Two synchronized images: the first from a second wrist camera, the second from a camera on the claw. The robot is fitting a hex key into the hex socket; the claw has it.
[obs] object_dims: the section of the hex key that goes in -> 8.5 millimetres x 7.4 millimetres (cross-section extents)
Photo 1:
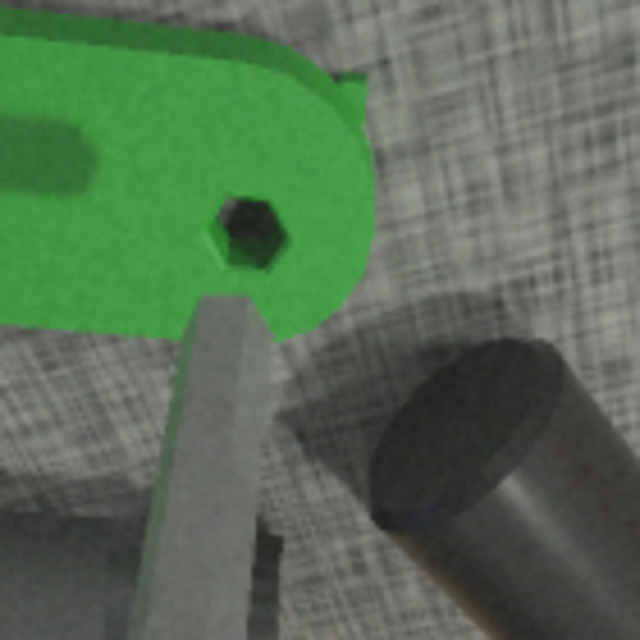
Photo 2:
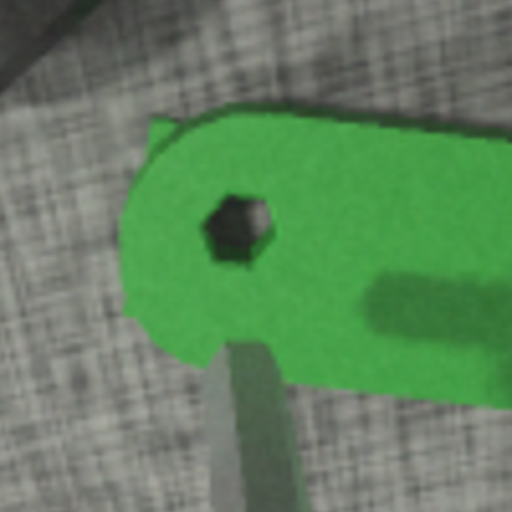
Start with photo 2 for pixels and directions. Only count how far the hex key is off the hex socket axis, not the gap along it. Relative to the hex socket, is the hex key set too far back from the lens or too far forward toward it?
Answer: Too far back from the lens, 6.0 mm.

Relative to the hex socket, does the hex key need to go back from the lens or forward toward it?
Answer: Forward toward the lens, 6.0 mm.

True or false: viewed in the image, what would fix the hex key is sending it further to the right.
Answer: True

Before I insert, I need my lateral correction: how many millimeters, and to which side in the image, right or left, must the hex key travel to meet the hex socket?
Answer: 2.1 mm, right

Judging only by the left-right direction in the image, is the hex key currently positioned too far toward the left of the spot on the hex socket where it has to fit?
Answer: Yes
